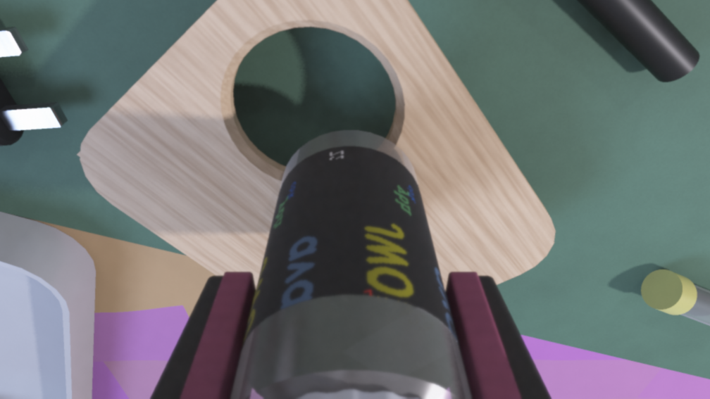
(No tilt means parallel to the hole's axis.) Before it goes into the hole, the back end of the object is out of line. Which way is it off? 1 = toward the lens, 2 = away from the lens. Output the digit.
1
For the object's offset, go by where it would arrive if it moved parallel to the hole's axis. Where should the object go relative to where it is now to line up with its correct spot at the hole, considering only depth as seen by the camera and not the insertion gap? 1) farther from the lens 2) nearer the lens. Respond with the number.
2
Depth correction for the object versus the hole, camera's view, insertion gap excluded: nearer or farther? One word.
nearer
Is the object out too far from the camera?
Yes
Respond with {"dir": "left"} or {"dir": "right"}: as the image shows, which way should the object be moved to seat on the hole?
{"dir": "left"}
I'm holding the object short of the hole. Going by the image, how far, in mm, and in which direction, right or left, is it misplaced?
11.5 mm, right
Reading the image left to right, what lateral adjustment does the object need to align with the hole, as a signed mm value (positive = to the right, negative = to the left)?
-11.5 mm
